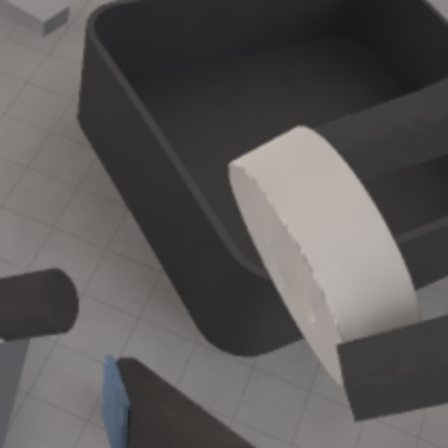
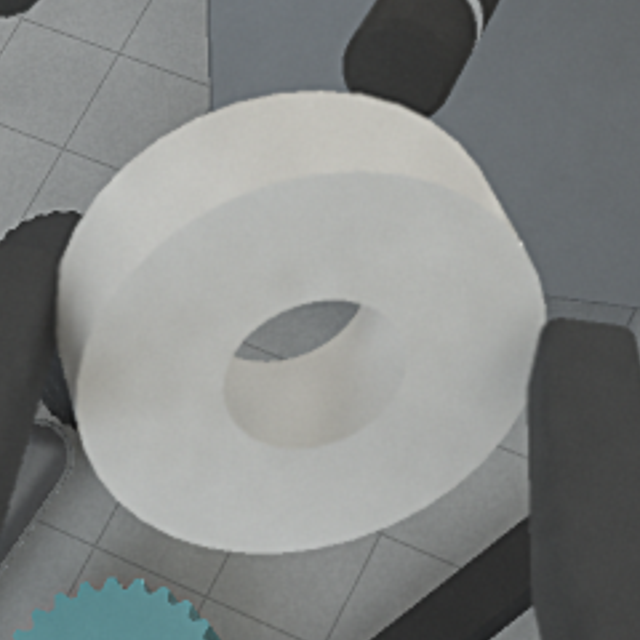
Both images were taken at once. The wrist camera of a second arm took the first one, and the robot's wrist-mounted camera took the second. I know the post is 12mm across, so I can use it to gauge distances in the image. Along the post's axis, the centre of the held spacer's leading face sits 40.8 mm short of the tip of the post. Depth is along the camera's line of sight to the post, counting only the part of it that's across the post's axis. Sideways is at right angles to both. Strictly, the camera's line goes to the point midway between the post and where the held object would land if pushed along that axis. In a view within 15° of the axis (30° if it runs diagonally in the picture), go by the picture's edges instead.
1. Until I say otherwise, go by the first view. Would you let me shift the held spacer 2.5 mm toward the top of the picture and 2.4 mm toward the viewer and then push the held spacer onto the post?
Not yet. Tilt the held spacer's back end 19° toward the bottom of the picture and 25° toward the viewer, pivoting on its leading end. Then make that move, and push it straight on.
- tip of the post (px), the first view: (64, 299)
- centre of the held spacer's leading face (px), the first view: (289, 277)
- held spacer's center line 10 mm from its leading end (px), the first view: (343, 248)
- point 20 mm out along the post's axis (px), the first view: (164, 283)
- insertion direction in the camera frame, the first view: [-0.82, 0.15, 0.55]
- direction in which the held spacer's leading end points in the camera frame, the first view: [-0.88, 0.47, 0.12]
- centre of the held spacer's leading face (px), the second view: (281, 290)
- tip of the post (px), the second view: (395, 75)
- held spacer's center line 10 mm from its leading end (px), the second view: (308, 359)
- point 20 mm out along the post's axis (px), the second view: (346, 157)
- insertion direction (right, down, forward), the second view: [0.29, -0.55, 0.79]
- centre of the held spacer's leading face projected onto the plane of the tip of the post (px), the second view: (390, 104)
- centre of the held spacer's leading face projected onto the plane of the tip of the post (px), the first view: (73, 312)
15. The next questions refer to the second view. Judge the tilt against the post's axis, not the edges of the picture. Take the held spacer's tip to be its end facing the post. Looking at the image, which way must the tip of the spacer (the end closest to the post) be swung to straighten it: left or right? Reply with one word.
right
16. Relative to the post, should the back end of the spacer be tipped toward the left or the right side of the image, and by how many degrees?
Toward the left side, 30 degrees
